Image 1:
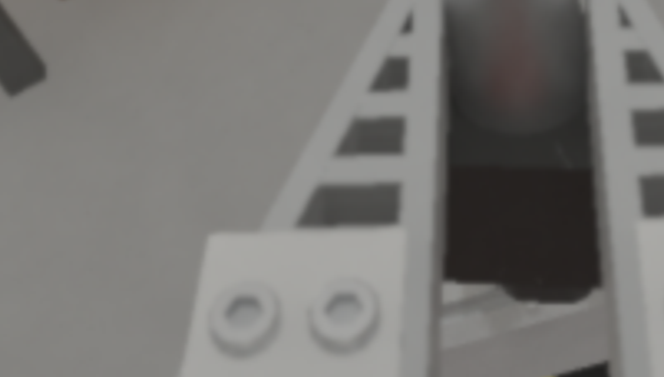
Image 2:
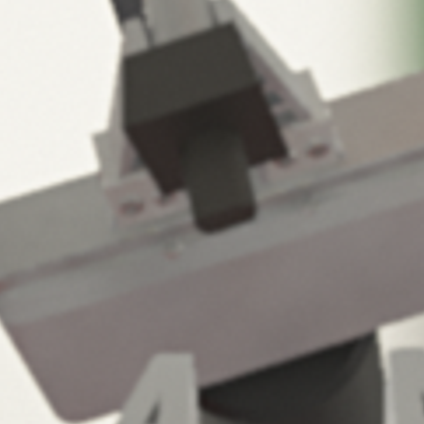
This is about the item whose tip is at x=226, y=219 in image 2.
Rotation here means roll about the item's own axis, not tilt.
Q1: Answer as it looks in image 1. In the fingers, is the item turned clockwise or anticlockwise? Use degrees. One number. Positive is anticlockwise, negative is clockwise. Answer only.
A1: -7
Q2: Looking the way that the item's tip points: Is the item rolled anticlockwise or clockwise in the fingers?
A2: clockwise
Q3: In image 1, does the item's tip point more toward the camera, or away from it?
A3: away
